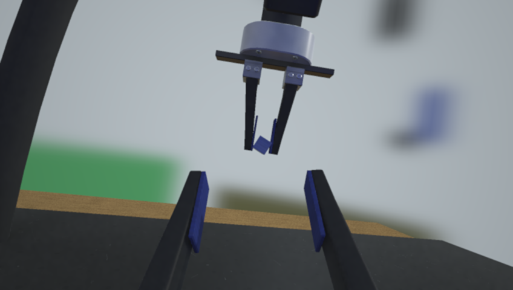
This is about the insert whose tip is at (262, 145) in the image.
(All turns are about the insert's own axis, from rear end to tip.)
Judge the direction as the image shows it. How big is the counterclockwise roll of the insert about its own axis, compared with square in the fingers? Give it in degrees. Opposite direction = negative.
-24
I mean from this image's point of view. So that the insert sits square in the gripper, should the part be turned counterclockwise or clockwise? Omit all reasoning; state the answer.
Counterclockwise
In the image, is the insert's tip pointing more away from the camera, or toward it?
Toward
